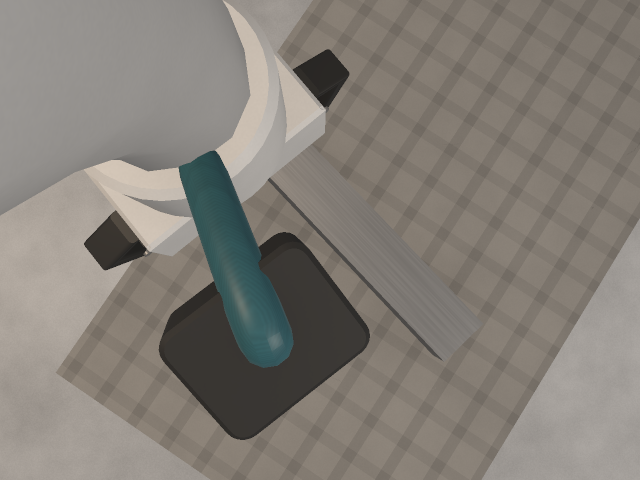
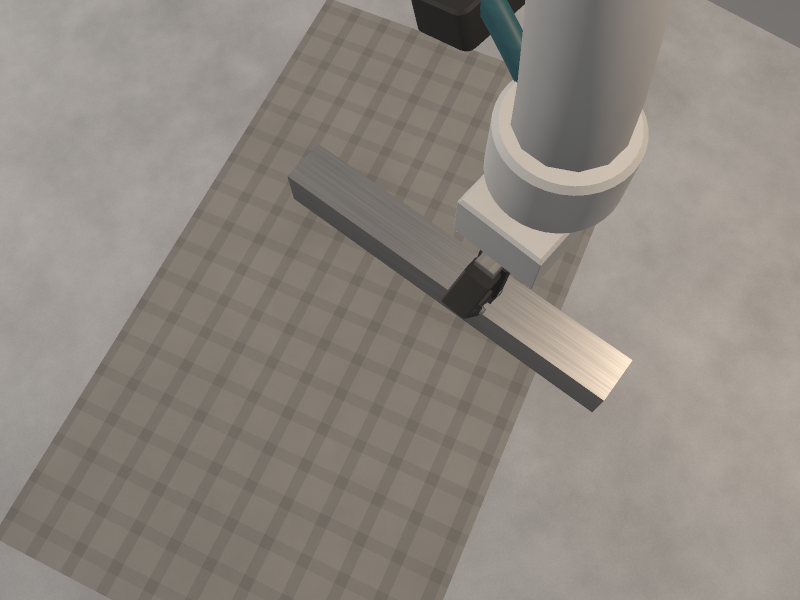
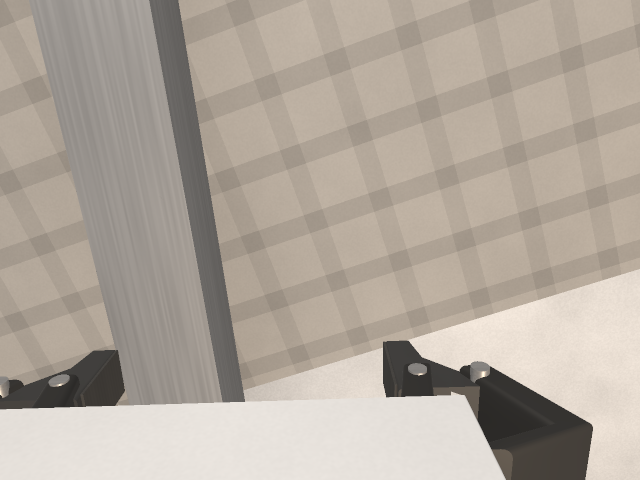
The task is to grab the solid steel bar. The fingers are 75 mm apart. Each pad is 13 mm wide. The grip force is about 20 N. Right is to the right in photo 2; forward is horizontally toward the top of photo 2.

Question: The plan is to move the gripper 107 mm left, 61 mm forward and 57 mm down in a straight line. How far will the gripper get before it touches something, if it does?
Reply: About 42 mm
